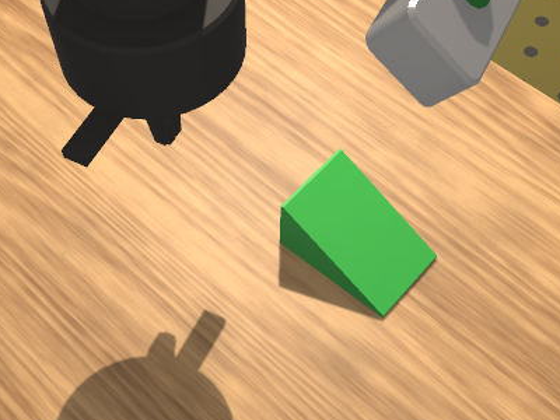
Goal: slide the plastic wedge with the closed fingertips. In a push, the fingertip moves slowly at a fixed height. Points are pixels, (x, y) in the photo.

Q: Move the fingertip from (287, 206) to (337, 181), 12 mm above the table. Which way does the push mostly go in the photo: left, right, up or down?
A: right

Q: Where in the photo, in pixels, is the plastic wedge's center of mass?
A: (344, 227)

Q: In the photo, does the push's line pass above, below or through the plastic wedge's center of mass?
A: Above it

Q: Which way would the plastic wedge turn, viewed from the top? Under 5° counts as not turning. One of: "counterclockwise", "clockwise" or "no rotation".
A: clockwise
